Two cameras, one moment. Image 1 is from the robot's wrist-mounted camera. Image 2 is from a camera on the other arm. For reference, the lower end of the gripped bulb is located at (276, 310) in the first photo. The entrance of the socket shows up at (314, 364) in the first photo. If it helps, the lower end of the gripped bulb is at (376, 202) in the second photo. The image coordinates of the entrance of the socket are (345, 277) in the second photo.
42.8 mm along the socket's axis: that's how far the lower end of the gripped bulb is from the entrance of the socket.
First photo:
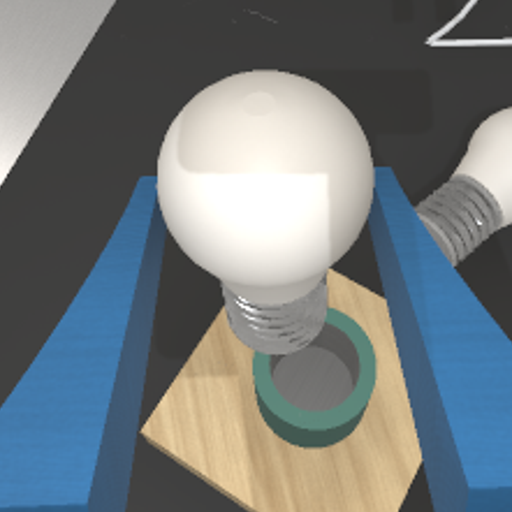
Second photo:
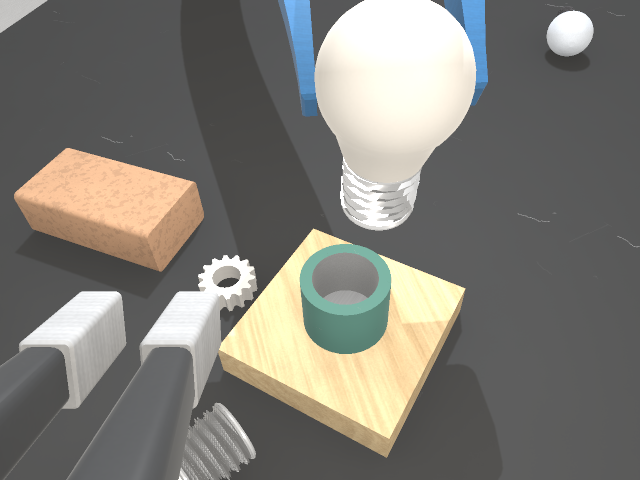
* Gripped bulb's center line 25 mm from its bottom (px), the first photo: (272, 256)
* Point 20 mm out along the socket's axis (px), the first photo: (317, 343)
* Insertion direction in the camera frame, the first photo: [0.02, 0.54, 0.84]
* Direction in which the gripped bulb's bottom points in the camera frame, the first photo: [0.06, 0.66, 0.75]
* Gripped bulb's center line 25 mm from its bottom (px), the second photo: (383, 153)
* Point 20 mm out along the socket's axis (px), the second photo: (345, 244)
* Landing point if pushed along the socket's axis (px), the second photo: (372, 279)
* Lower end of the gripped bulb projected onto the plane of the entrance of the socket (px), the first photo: (277, 359)

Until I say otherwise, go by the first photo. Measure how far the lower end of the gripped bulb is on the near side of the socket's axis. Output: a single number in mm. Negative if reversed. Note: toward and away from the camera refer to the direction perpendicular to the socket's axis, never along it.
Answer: -1

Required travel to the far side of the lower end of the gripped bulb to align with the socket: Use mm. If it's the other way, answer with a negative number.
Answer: -1

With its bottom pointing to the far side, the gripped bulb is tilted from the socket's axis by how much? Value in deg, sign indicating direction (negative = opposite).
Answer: -8

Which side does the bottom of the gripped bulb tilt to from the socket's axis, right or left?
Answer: Right

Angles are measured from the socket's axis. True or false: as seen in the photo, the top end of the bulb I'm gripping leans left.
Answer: True
